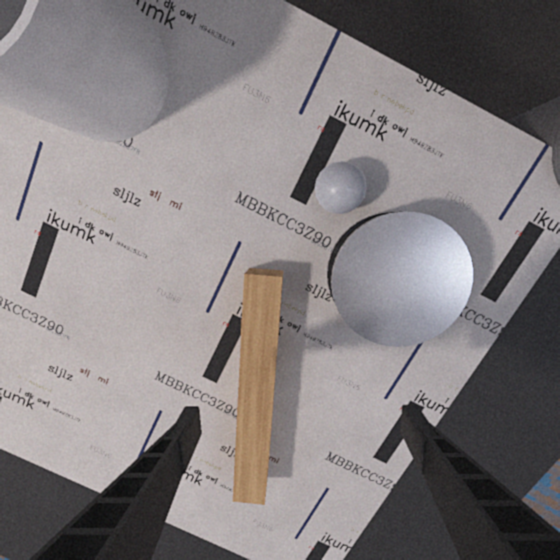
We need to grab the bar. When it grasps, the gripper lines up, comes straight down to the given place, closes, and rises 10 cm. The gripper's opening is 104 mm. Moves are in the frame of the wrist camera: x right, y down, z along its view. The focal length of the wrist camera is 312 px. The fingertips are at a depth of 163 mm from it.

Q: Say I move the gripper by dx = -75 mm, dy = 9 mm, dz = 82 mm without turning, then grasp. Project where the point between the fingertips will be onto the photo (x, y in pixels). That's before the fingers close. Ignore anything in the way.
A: (196, 384)

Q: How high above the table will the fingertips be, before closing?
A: 6 mm

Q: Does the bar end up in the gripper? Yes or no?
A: No
